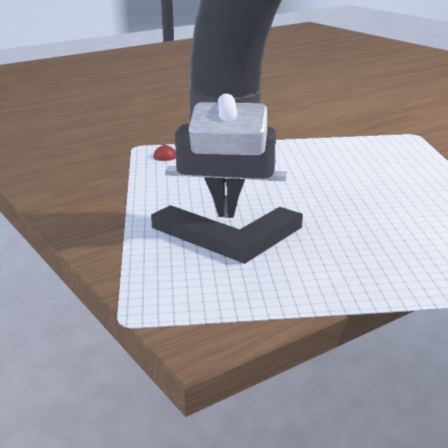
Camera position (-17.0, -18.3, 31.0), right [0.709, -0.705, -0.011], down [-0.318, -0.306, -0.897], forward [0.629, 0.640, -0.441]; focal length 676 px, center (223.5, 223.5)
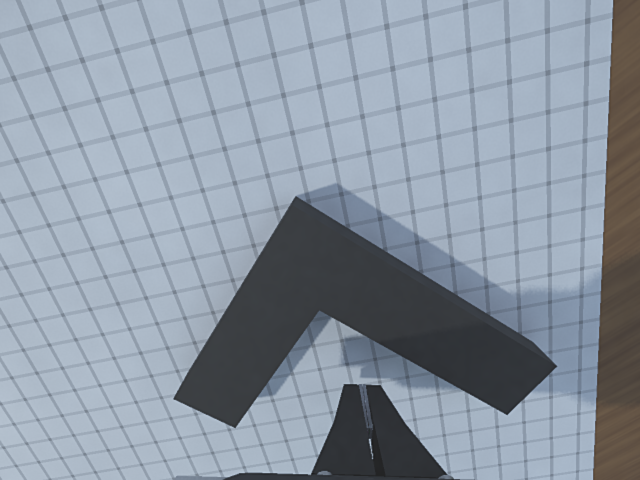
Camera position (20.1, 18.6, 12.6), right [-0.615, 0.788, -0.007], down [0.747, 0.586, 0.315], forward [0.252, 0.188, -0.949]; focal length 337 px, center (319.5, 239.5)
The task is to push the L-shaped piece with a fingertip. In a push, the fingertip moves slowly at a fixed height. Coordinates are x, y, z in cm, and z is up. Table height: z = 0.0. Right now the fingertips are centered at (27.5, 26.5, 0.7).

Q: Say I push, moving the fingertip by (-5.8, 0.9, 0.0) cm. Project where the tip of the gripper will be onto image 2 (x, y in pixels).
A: (472, 306)

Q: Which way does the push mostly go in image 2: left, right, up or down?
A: right

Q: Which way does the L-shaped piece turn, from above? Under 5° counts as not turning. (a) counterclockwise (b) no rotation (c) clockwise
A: a
